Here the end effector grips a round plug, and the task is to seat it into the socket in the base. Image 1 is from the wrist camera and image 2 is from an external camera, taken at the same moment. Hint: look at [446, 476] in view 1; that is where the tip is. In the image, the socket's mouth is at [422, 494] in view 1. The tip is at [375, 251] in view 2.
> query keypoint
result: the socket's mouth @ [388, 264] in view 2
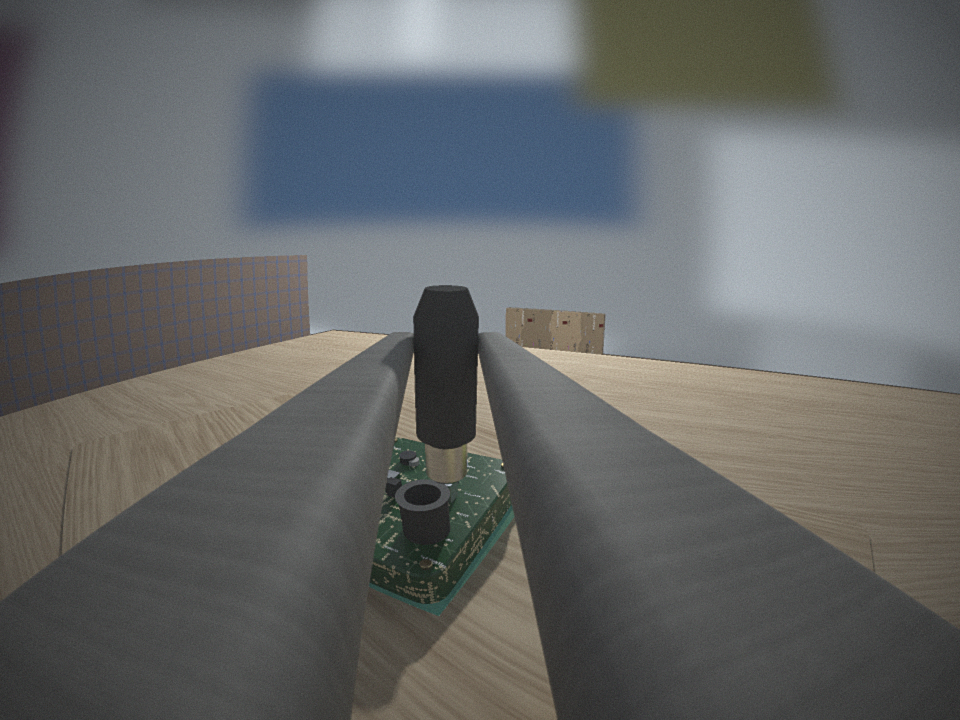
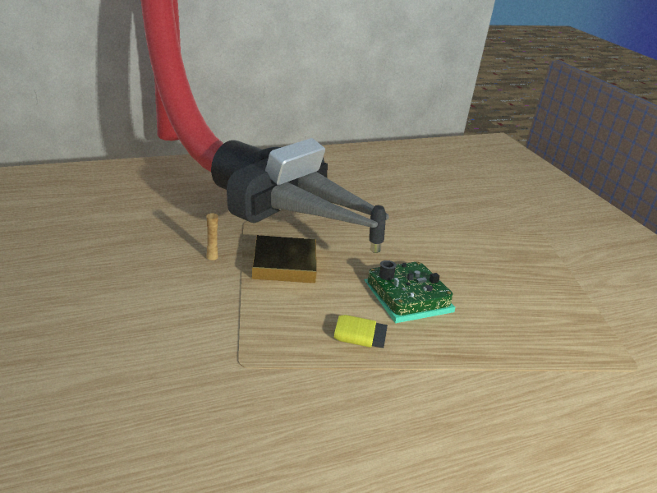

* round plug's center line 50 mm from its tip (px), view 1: [446, 299]
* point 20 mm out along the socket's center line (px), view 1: [416, 441]
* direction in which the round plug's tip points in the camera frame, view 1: [-0.03, 0.95, 0.31]
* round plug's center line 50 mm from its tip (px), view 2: [378, 209]
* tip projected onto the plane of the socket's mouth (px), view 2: [374, 263]
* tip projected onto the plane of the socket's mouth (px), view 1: [449, 516]

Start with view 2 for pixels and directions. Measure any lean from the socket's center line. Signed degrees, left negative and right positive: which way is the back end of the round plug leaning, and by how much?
-2°

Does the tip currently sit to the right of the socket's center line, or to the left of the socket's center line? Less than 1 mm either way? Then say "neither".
left

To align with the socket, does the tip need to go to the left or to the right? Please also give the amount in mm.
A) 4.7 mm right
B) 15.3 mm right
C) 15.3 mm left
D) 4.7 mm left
B

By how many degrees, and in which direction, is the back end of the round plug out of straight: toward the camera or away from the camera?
2°, toward the camera

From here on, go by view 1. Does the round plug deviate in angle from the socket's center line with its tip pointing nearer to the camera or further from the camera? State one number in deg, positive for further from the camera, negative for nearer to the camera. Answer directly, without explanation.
1

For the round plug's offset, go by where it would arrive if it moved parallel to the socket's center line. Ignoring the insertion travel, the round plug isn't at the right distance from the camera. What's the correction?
Move it farther from the camera.

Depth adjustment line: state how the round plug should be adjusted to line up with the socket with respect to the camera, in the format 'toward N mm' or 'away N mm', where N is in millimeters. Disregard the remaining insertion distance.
away 13.2 mm

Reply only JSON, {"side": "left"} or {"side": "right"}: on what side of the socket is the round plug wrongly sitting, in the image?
{"side": "right"}

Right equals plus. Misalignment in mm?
7.8 mm
